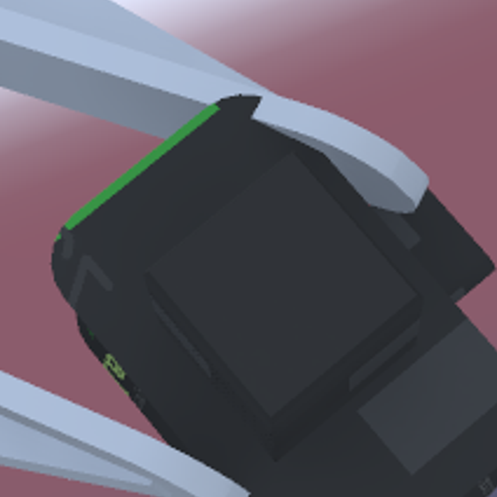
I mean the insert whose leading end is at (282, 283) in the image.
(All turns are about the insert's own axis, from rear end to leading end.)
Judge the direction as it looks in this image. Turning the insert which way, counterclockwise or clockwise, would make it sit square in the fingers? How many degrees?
Counterclockwise, 23°
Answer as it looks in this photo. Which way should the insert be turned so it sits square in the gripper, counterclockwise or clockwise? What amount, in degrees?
Counterclockwise, 23°
